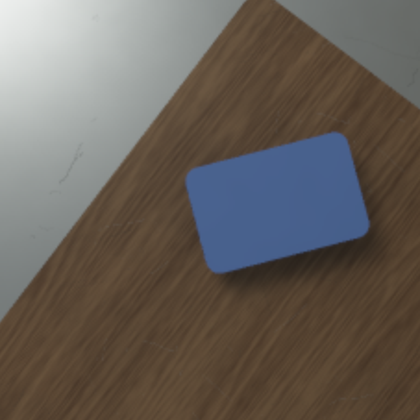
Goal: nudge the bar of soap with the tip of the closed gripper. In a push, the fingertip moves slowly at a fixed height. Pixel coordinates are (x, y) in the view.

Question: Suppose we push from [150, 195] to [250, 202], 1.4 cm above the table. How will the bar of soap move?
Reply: It slides along with almost no turn.

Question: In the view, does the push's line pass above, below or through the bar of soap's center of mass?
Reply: Through it

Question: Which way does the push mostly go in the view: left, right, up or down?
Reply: right
